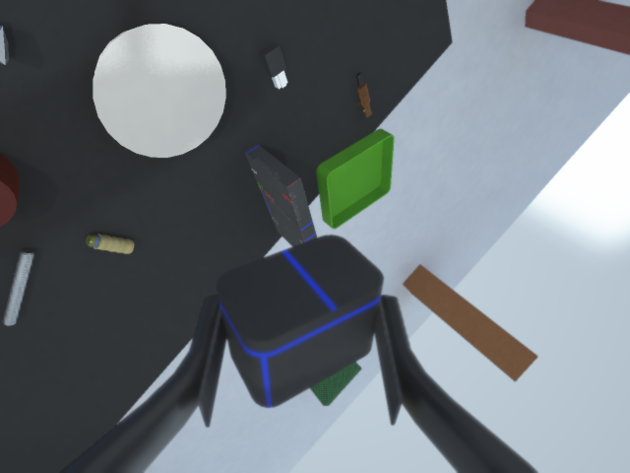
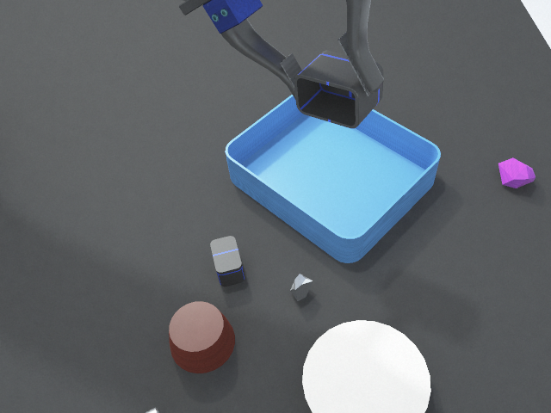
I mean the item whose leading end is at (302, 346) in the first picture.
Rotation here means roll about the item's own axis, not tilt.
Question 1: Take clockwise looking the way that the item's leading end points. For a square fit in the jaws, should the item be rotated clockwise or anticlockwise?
Clockwise

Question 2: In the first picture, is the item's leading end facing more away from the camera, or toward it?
Away
